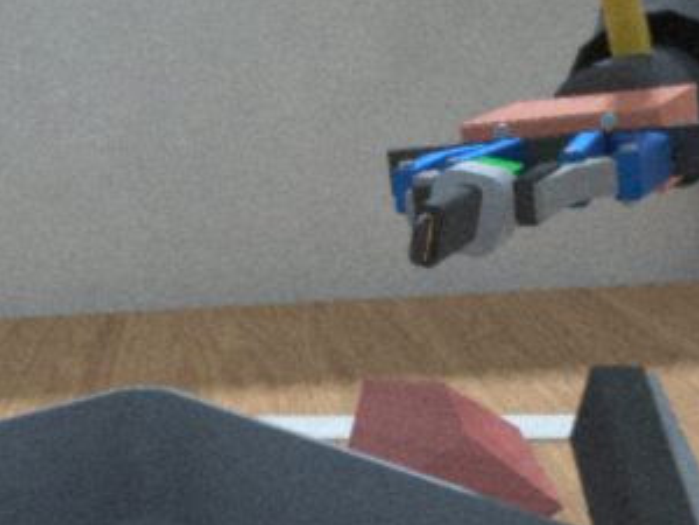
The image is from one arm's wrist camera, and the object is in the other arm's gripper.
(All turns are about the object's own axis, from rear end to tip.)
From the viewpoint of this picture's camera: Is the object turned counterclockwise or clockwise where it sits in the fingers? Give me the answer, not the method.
Clockwise
